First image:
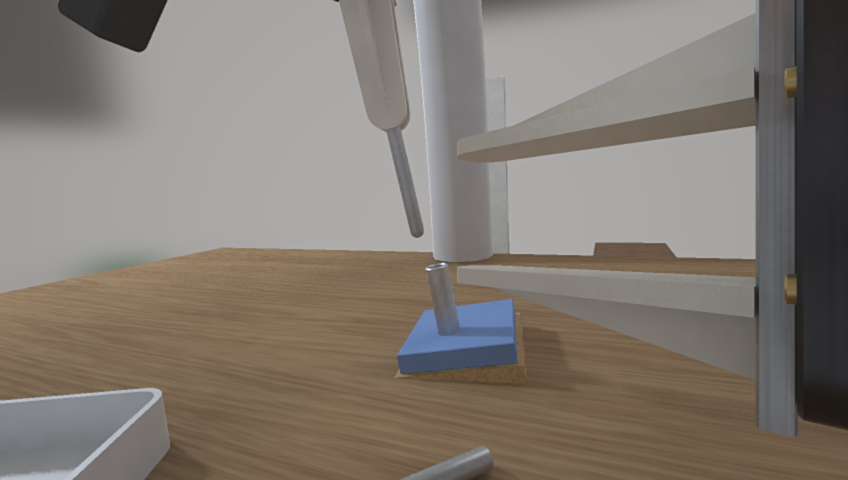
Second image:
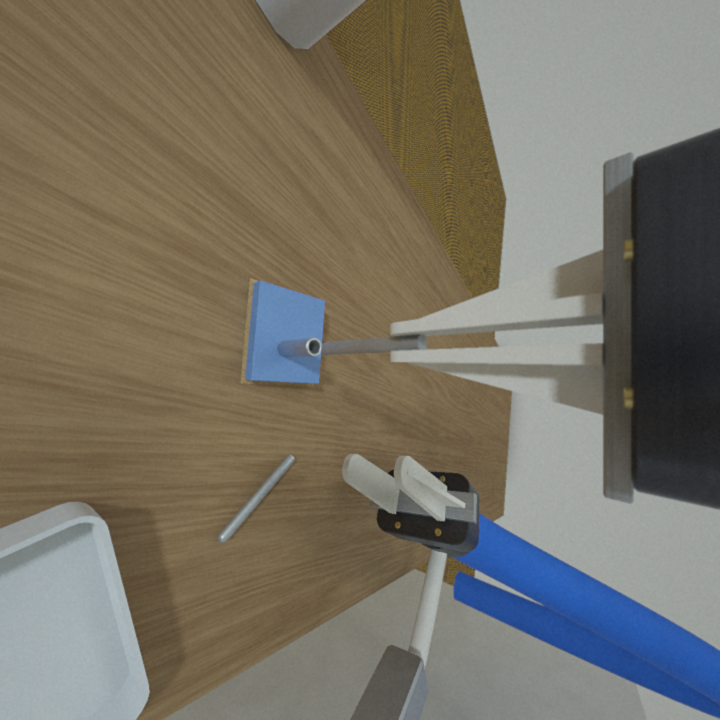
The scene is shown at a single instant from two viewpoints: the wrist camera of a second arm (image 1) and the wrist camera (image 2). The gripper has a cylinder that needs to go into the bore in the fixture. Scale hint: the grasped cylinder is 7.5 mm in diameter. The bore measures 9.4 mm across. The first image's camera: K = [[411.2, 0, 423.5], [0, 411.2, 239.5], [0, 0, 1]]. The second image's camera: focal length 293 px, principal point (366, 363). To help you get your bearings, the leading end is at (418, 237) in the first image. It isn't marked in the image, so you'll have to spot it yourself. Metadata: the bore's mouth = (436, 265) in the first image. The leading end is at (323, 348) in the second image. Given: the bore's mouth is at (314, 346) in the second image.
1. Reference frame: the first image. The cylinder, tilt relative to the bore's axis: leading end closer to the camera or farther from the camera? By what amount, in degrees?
closer, 1°
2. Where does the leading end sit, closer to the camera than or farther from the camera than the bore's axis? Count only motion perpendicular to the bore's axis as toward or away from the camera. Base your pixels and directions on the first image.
closer
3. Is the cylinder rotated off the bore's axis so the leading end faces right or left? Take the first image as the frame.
right
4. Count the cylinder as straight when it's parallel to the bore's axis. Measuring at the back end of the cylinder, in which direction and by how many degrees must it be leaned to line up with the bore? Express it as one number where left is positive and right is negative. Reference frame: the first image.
-2°
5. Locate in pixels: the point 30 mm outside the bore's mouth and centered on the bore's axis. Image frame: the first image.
(425, 210)
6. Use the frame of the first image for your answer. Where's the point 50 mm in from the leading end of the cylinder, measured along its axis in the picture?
(396, 143)
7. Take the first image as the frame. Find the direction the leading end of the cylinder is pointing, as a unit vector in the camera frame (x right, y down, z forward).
[0.23, 0.97, 0.11]
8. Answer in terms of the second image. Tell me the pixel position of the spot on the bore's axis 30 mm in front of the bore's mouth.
(345, 345)
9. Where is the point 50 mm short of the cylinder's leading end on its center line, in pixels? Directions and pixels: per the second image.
(385, 344)
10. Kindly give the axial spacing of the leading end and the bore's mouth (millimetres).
16.9 mm
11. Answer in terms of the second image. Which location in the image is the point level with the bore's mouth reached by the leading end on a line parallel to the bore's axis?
(307, 349)
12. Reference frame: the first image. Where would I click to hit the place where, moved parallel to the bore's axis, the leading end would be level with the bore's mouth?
(424, 268)
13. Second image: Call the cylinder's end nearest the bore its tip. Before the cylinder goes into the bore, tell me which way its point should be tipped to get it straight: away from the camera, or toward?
Toward
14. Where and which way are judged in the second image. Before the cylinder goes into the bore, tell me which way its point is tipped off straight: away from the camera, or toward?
Away
